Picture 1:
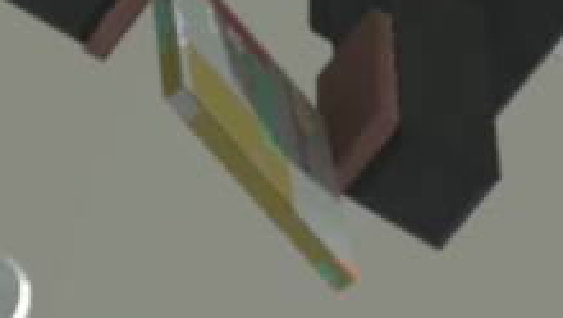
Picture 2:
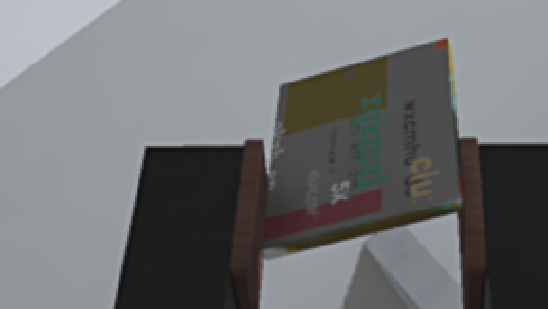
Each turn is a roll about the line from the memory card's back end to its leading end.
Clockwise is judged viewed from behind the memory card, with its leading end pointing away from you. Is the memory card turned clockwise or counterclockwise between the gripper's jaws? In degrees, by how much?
19 degrees counterclockwise
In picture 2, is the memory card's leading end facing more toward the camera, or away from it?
Away
